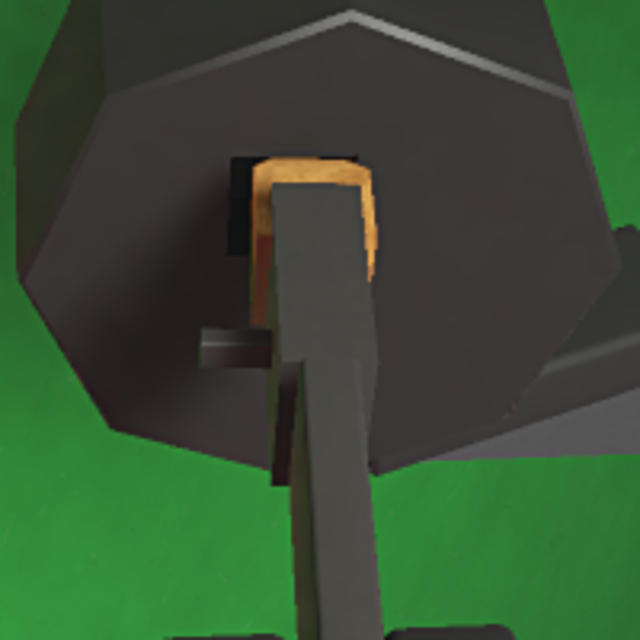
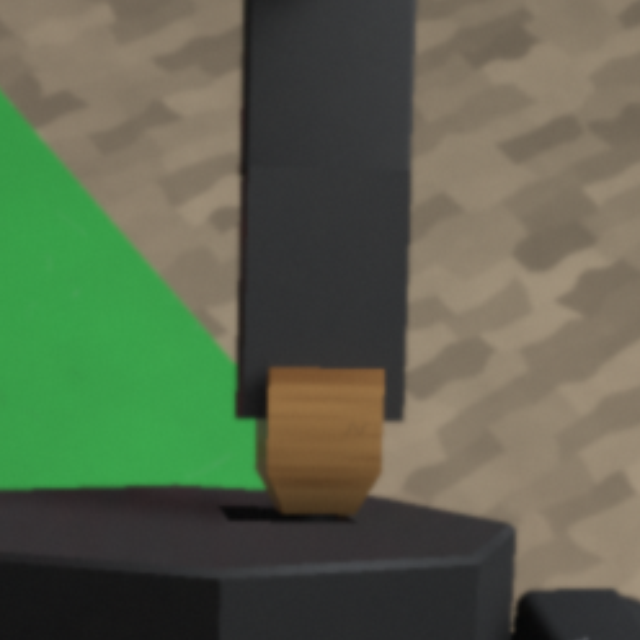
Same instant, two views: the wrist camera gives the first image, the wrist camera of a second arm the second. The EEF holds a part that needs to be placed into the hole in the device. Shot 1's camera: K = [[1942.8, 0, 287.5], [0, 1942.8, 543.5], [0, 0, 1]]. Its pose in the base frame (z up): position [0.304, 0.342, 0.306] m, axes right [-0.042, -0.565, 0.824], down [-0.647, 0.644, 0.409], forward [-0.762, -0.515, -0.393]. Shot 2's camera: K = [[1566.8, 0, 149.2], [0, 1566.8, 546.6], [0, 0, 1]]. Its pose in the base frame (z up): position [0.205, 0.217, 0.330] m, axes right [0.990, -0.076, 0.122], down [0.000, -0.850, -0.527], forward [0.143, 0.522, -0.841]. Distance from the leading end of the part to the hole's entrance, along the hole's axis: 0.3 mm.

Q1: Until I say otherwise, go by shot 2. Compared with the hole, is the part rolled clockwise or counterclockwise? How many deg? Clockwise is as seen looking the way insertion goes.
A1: 0°

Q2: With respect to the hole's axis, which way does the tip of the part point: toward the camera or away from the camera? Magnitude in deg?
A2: toward, 3°

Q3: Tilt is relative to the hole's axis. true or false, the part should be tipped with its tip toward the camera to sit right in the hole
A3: false

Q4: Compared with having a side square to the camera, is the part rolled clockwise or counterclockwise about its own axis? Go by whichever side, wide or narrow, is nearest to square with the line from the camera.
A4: counterclockwise
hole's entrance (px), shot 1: (290, 206)
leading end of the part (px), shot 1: (305, 187)
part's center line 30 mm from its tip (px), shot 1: (333, 569)
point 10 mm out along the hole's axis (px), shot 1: (308, 318)
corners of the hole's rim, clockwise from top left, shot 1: (231, 157), (358, 155), (347, 253), (226, 255)
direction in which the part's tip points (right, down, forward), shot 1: [-0.04, -0.76, 0.65]
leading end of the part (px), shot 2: (314, 511)
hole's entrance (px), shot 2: (284, 514)
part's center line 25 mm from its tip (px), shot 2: (326, 89)
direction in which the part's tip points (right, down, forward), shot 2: [-0.02, 1.00, 0.08]
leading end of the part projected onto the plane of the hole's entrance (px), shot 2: (314, 516)
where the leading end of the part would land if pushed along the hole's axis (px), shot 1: (305, 184)

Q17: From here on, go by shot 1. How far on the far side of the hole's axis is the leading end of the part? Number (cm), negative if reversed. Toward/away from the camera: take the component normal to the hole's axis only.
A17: -0.15

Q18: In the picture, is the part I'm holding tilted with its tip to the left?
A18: No

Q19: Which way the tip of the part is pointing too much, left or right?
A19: It points too much to the right.
